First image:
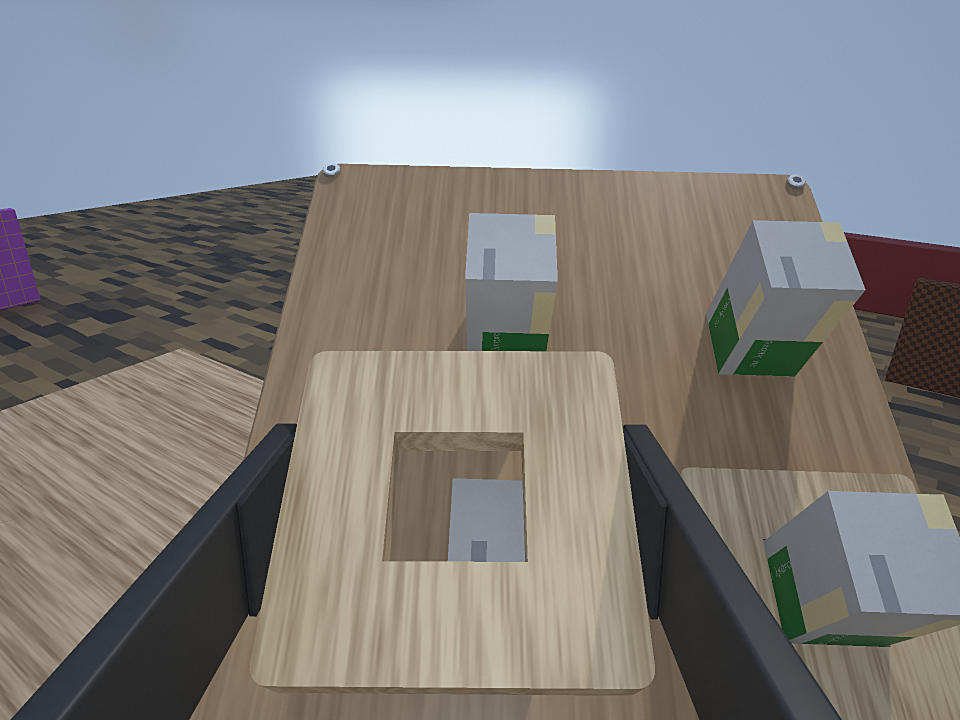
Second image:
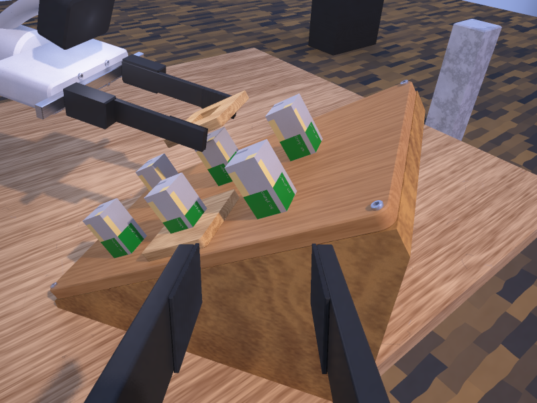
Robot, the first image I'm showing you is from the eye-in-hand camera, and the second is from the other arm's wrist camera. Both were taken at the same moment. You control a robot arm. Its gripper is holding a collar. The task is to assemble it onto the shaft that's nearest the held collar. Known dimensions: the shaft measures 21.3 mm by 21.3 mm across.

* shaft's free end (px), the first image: [508, 536]
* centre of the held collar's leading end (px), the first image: [458, 509]
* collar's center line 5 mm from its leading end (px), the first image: [457, 498]
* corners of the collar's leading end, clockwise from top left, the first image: [320, 372], [606, 372], [647, 696], [261, 693]
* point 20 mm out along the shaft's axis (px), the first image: [513, 496]
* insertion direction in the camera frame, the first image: [0.00, 0.54, 0.84]
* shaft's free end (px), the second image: [208, 137]
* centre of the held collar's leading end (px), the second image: [209, 122]
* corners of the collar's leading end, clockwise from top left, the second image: [167, 148], [198, 119], [250, 97], [223, 126]
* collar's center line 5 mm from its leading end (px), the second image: [206, 117]
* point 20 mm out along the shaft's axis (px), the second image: [194, 115]
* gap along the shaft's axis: 8.2 mm
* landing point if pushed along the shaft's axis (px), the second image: [215, 131]
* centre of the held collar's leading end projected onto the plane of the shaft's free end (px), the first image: [459, 524]
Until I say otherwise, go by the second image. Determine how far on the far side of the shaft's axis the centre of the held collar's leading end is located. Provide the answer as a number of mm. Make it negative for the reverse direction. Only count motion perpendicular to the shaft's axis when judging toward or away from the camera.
6.0
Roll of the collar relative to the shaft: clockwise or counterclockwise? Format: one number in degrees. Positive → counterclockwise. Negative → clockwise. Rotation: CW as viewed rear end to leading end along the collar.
2
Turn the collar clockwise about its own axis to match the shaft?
yes
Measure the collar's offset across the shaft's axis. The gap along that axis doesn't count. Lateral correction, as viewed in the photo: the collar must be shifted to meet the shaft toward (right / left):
Left
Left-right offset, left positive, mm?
-6.7 mm
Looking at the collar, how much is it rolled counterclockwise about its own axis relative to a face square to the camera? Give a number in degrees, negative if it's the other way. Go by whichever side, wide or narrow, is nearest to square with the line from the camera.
-34
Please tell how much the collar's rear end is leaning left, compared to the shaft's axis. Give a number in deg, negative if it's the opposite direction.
-2
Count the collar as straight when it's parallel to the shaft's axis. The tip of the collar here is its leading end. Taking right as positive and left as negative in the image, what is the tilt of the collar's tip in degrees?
-2°
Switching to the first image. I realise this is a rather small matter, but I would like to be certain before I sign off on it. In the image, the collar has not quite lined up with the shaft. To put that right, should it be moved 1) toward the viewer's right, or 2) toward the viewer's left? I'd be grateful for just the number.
1
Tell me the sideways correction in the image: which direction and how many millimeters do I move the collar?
Right, 8.8 mm
